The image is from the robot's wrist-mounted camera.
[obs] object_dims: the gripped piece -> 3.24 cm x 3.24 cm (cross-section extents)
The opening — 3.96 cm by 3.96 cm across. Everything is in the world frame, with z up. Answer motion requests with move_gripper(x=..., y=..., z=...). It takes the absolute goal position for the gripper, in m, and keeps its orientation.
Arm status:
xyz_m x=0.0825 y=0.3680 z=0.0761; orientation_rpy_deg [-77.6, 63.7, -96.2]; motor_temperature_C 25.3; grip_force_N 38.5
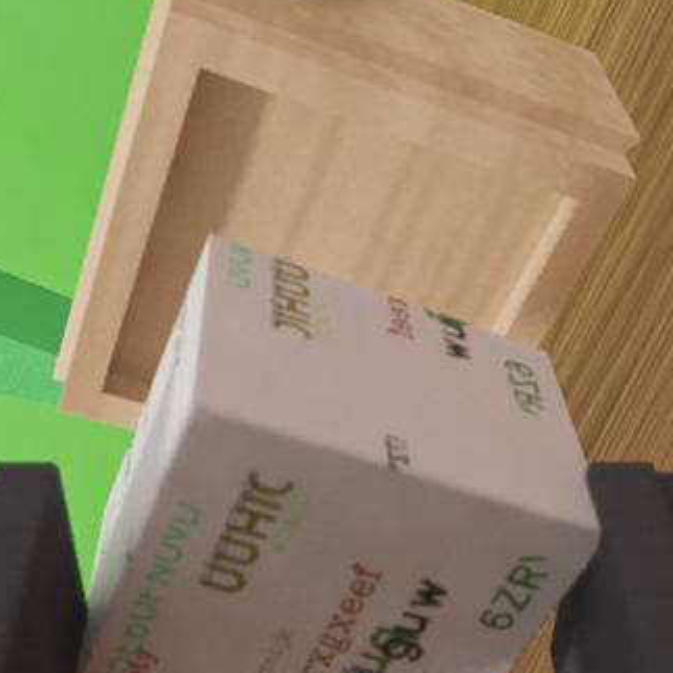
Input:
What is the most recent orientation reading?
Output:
[-77.6, 63.7, -96.2]
